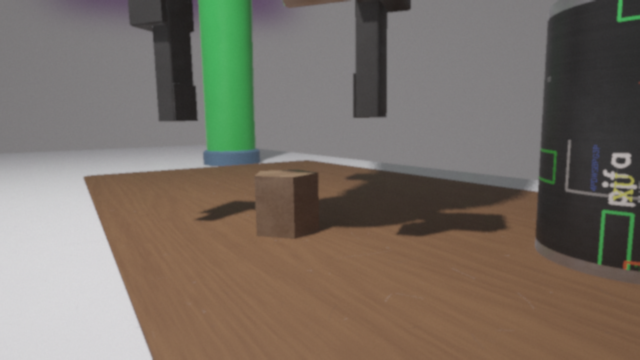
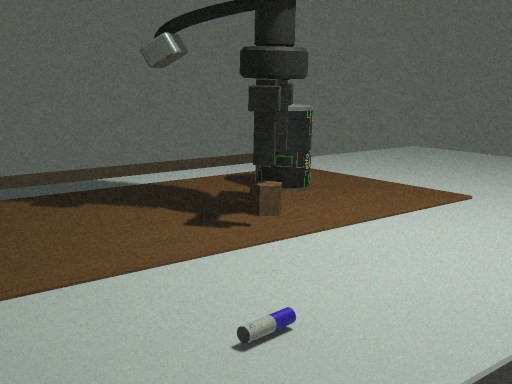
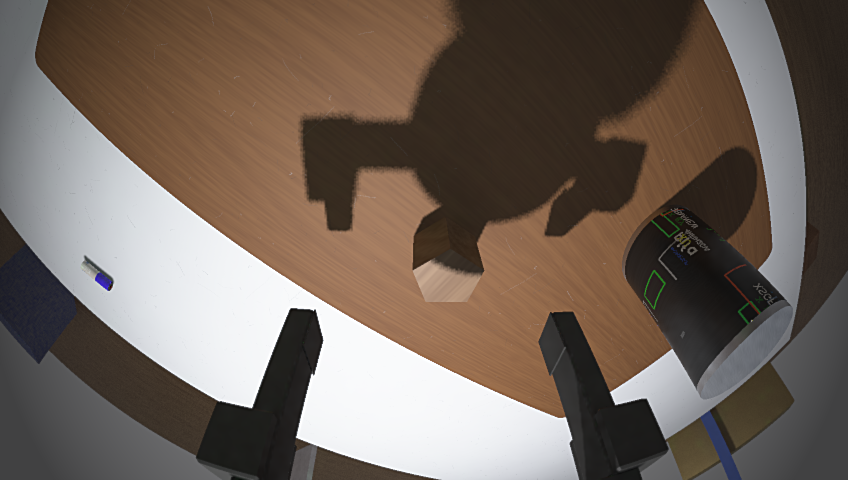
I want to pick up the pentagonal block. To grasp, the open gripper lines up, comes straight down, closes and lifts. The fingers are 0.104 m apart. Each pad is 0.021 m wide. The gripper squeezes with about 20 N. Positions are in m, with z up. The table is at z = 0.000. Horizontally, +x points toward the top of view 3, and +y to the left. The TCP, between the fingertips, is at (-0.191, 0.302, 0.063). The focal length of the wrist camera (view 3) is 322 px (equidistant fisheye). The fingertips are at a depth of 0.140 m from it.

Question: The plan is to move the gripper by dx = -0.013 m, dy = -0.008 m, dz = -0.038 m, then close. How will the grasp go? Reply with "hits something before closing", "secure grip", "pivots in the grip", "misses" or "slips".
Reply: secure grip

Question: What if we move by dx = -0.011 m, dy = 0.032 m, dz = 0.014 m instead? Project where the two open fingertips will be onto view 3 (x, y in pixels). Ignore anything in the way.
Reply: (257, 357) and (479, 369)

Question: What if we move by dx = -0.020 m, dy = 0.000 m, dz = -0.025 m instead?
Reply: (337, 317) and (523, 319)

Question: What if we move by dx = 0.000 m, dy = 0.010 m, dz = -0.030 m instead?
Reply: (314, 283) and (510, 288)

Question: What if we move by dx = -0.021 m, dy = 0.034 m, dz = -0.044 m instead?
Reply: (290, 294) and (460, 300)

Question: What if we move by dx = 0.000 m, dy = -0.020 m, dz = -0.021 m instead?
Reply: (368, 296) and (567, 296)

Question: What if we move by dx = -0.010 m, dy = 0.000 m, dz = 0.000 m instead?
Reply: (324, 339) and (538, 341)

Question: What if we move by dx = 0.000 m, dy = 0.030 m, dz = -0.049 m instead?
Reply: (291, 262) and (468, 267)

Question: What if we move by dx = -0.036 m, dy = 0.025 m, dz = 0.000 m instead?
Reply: (291, 367) and (483, 375)
